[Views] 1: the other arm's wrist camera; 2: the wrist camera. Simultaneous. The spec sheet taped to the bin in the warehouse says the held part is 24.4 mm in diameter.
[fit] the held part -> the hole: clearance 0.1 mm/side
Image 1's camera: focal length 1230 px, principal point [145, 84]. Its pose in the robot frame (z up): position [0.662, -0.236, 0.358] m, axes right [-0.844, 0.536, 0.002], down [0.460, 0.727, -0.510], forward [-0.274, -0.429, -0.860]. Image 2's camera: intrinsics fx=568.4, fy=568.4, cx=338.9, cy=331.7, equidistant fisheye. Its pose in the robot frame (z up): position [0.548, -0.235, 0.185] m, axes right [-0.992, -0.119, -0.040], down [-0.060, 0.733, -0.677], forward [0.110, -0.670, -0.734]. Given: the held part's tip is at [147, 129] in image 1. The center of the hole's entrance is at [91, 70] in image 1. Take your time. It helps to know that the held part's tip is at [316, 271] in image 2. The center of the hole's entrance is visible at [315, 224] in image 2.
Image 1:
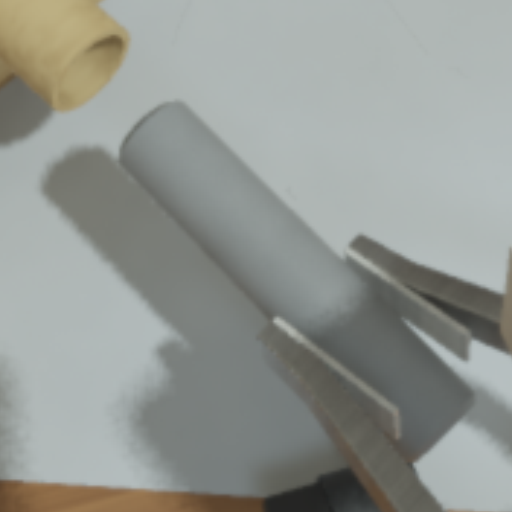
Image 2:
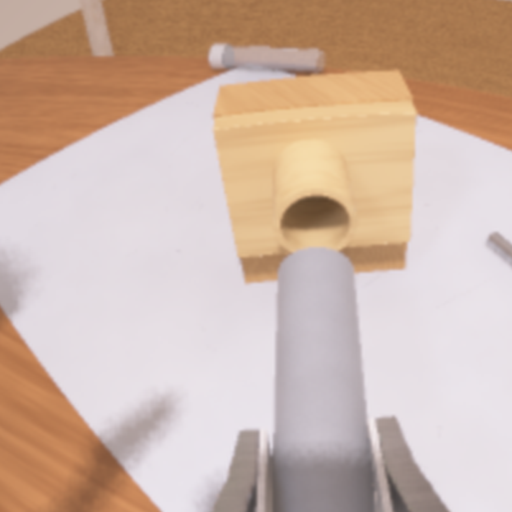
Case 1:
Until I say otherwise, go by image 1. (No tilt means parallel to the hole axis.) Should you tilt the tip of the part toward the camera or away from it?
away
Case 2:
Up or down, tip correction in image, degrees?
Down 3°
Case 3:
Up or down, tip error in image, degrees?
Up 3°
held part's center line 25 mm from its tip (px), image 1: [210, 193]
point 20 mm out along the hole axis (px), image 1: [142, 115]
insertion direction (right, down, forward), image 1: [-0.70, -0.62, 0.36]
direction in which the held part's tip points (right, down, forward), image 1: [-0.67, -0.67, 0.33]
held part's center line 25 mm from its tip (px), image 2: [317, 330]
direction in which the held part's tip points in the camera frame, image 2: [-0.05, -0.77, 0.64]
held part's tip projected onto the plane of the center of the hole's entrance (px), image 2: [311, 227]
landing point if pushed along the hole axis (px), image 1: [88, 76]
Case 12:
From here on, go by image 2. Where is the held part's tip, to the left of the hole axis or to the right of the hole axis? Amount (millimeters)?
1 mm left
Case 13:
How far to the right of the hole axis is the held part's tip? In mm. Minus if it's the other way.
-1
